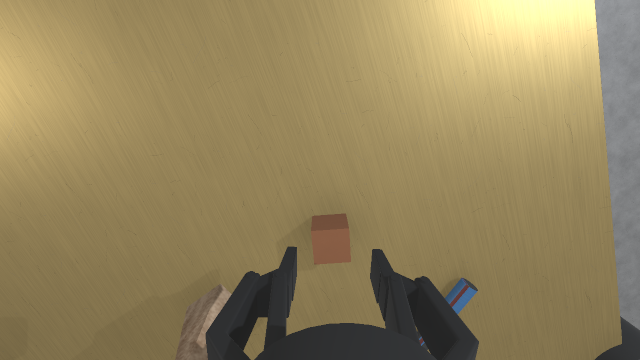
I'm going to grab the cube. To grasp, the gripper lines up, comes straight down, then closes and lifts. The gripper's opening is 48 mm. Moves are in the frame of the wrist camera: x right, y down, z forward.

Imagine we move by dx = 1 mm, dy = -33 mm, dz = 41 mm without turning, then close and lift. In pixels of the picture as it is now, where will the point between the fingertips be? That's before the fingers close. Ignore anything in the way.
[332, 205]

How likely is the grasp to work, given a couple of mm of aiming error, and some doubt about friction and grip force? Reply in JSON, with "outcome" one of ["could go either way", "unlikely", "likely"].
{"outcome": "unlikely"}

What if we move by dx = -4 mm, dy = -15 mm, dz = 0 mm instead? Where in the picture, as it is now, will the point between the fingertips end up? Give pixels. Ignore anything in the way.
[328, 238]

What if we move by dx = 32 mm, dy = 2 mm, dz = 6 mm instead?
[380, 262]

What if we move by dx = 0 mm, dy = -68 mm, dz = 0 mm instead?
[334, 158]

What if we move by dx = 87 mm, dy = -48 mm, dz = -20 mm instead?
[486, 188]

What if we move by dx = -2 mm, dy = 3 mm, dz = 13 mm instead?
[330, 260]

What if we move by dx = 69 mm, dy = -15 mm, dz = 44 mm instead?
[416, 227]

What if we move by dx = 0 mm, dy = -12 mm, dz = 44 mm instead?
[331, 230]
